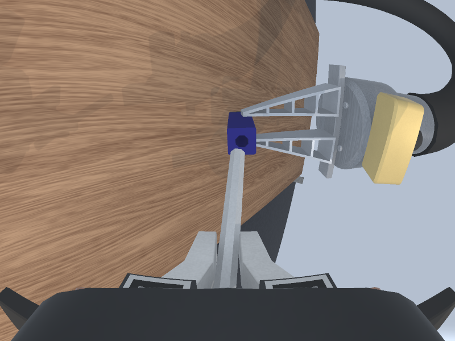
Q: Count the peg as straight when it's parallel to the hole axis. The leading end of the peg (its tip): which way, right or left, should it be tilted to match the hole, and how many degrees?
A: Left, 5°
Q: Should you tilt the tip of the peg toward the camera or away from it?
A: away
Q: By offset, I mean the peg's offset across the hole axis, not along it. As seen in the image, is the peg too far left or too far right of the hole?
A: Too far left
